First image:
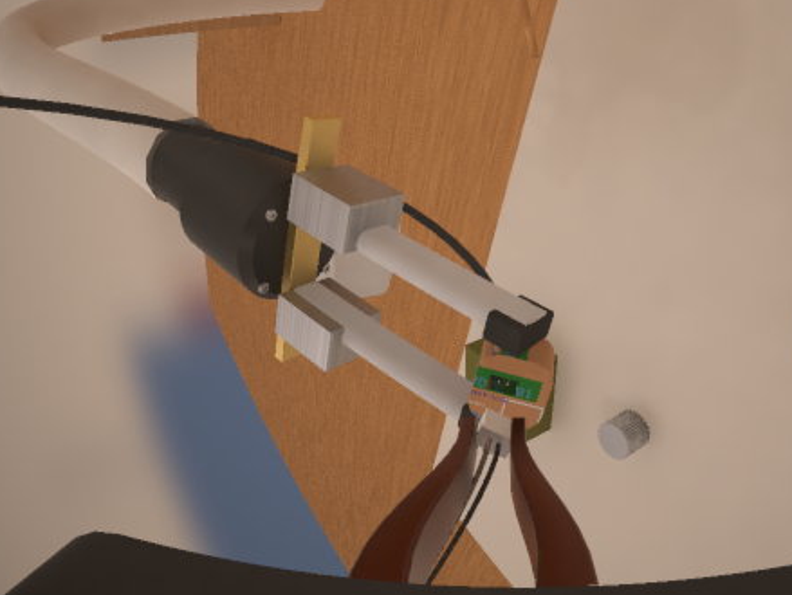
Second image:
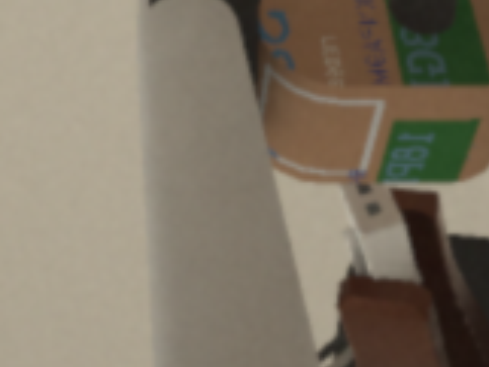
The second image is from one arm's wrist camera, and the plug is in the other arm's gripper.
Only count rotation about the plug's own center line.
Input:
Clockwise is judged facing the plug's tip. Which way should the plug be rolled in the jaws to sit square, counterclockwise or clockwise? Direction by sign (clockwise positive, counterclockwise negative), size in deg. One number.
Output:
28

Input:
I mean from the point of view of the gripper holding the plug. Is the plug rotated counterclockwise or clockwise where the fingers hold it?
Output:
clockwise

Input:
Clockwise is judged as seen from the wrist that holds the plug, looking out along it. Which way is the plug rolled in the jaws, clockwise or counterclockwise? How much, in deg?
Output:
clockwise, 28 degrees

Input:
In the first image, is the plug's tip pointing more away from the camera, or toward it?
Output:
away

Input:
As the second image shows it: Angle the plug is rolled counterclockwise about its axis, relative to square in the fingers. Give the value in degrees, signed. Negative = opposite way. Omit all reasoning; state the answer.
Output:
28
